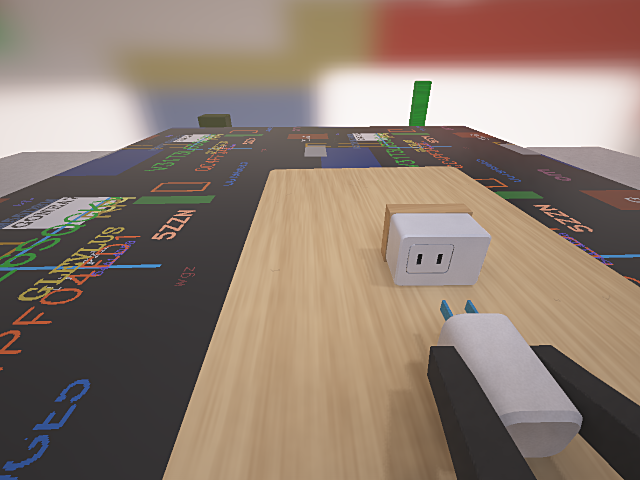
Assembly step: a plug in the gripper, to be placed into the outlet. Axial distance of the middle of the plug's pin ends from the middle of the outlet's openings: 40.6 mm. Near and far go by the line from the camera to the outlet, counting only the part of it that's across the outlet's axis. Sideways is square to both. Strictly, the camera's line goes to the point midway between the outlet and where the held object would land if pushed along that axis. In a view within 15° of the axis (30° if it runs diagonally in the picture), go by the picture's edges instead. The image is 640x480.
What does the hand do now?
It's lined up and straight, so slide it straight in.
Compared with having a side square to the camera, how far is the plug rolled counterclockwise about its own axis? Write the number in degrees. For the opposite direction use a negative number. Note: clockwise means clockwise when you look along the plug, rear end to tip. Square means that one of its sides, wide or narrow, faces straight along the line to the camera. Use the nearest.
-33
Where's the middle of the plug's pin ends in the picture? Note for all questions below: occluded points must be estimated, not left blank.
(454, 304)
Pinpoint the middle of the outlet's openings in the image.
(429, 259)
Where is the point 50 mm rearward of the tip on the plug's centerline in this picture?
(508, 399)
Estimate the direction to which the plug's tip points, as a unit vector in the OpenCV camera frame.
[-0.01, -0.51, 0.86]
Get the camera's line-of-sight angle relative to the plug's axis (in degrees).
48°
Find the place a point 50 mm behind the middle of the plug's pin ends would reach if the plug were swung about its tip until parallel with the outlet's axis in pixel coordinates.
(508, 399)
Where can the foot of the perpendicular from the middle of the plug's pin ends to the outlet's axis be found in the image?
(454, 303)
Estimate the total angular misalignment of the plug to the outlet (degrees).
0°
